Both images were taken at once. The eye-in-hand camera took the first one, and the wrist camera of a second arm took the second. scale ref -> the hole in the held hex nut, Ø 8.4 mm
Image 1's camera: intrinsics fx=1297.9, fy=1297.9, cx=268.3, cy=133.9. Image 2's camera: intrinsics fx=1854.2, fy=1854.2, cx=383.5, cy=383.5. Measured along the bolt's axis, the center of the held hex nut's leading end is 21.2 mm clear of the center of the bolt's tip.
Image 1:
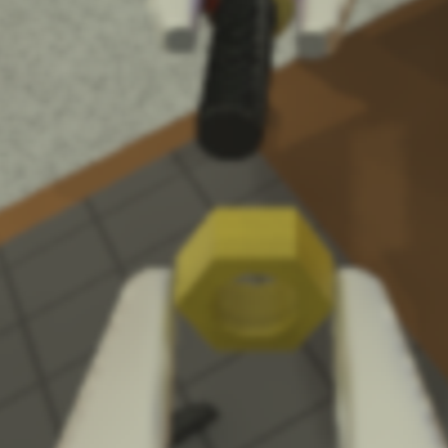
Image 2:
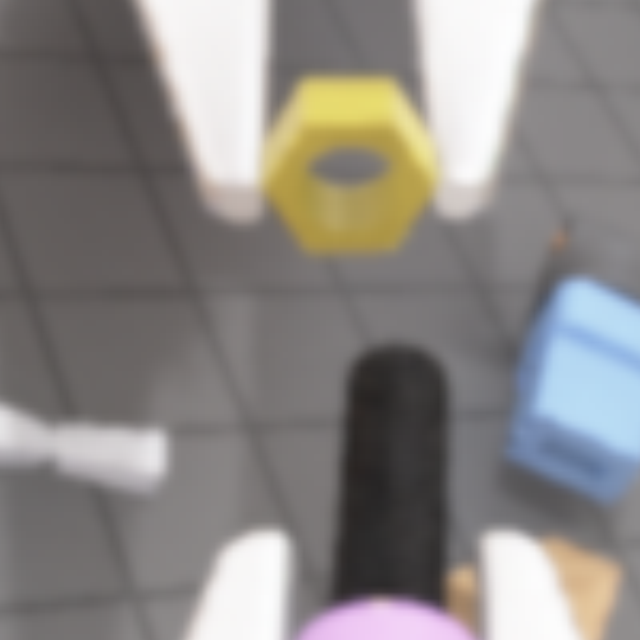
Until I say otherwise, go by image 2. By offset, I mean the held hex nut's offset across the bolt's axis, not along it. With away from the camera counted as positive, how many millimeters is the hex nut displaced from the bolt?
-1.9 mm

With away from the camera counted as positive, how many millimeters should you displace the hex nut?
1.9 mm

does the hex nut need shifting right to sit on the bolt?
yes

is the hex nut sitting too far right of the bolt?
no

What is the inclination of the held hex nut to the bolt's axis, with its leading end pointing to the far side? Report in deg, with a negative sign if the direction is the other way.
-3.5
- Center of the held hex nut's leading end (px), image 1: (255, 253)
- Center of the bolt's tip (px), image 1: (228, 136)
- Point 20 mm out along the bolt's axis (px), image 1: (209, 259)
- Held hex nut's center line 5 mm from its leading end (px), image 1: (254, 292)
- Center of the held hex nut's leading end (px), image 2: (350, 189)
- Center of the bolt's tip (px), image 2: (398, 379)
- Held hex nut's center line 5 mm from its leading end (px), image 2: (348, 157)
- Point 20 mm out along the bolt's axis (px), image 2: (404, 219)
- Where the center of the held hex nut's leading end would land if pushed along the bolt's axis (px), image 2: (337, 357)
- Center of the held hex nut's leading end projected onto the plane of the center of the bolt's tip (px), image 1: (269, 122)

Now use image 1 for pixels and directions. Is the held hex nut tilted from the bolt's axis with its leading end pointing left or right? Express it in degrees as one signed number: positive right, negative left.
-4.3
